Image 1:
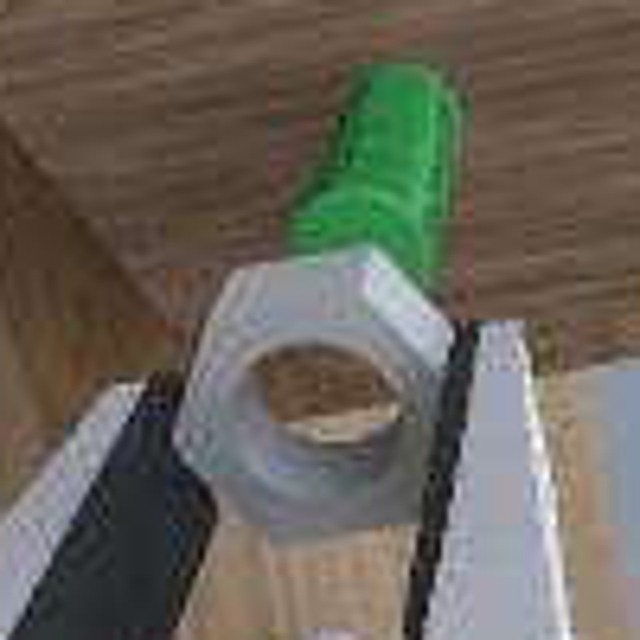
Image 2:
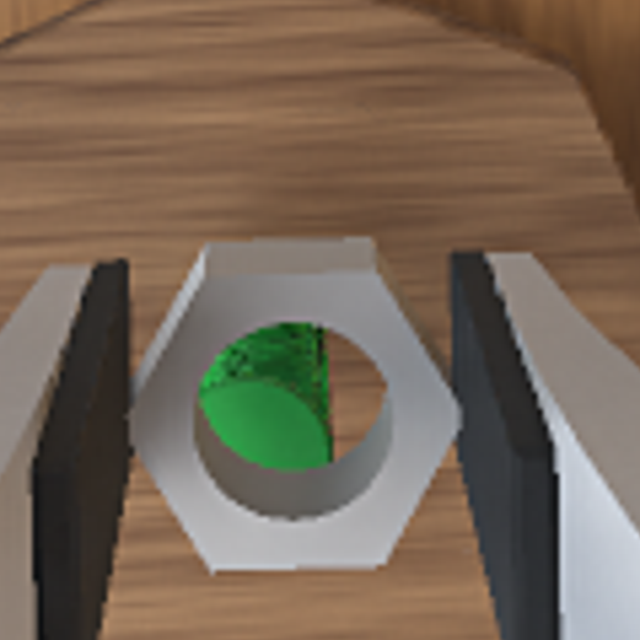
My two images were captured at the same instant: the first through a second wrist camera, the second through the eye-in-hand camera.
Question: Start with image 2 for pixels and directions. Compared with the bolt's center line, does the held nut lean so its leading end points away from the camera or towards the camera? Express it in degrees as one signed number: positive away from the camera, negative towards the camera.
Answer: 0
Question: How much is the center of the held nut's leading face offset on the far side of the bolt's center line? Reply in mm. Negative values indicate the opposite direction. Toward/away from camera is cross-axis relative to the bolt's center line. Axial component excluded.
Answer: -7.1
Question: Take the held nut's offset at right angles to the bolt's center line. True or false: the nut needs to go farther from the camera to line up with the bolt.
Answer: True
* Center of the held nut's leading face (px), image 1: [332, 368]
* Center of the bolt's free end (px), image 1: [358, 258]
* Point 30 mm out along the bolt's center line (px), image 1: [306, 415]
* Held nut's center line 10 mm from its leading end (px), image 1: [315, 421]
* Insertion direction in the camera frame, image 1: [0.00, -0.37, 0.93]
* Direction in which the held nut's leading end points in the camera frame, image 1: [0.00, -0.37, 0.93]
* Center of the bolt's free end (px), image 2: [250, 457]
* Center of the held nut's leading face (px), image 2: [292, 377]
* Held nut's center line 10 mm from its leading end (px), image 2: [293, 420]
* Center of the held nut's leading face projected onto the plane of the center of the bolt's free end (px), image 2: [292, 358]
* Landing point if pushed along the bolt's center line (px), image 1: [340, 344]
